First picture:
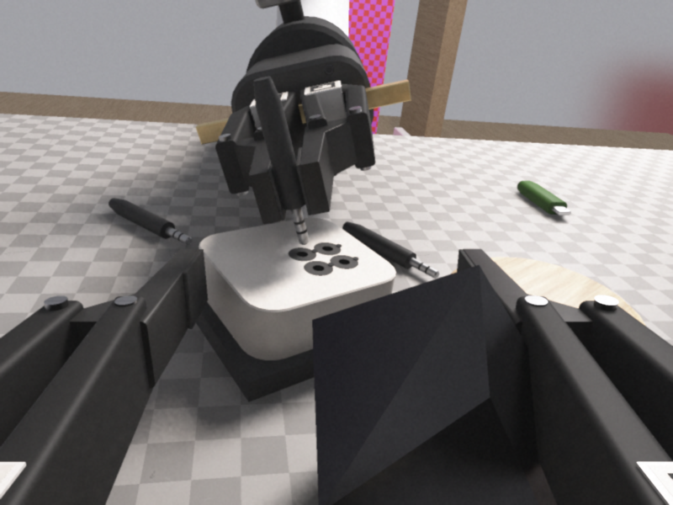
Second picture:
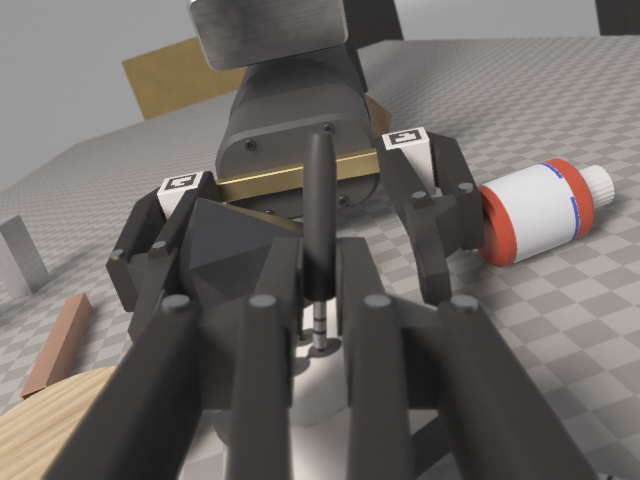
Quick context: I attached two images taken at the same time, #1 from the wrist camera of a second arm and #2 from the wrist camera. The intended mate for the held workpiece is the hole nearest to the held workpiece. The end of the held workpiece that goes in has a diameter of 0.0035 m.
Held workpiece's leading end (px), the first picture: [304, 243]
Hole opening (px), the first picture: [302, 254]
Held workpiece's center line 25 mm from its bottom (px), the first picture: [286, 172]
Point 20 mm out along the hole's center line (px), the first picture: [306, 197]
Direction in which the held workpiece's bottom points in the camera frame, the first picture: [0.20, 0.86, 0.47]
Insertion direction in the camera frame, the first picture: [-0.10, 0.88, 0.46]
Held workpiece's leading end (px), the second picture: [320, 346]
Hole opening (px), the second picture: [324, 347]
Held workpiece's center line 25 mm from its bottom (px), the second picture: [320, 252]
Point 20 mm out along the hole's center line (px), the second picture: [300, 279]
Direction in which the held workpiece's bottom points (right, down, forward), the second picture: [0.00, 0.94, 0.34]
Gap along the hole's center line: 2.5 mm
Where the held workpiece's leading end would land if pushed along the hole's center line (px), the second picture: [322, 355]
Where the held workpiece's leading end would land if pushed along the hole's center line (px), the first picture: [304, 249]
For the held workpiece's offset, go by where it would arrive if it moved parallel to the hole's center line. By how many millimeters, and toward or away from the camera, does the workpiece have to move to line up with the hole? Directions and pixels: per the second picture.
3.2 mm away from the camera.
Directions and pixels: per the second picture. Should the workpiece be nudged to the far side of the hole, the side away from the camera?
Yes
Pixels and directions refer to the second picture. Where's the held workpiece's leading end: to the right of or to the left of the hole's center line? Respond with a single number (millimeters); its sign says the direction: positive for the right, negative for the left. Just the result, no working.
-1.0
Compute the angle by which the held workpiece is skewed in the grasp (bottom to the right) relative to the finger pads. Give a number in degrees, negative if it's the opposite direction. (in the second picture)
0
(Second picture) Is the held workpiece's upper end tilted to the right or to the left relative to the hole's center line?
Right
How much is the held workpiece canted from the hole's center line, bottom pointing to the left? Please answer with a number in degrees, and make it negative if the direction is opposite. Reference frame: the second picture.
17
